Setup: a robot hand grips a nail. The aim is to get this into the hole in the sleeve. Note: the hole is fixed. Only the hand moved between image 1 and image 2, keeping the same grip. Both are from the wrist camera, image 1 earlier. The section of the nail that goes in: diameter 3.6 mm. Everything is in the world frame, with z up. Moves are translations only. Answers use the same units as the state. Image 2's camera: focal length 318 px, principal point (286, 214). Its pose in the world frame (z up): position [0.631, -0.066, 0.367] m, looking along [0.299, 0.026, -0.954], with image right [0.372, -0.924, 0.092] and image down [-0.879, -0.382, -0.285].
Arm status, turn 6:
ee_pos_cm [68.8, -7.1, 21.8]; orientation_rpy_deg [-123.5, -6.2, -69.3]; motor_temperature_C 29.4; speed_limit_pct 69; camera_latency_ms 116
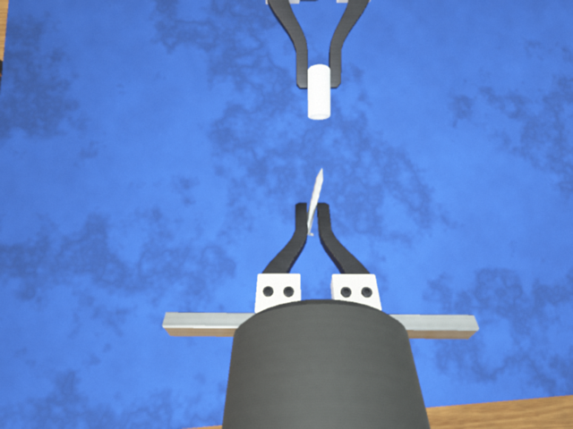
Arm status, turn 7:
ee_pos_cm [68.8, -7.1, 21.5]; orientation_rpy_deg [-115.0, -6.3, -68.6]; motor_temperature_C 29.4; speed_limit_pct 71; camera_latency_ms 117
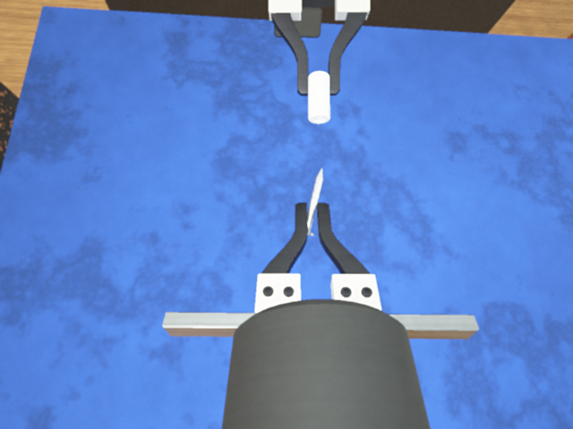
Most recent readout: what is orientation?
[-115.0, -6.3, -68.6]
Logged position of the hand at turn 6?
[68.8, -7.1, 21.8]
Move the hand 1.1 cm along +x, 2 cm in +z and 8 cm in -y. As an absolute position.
[69.9, -15.1, 23.5]
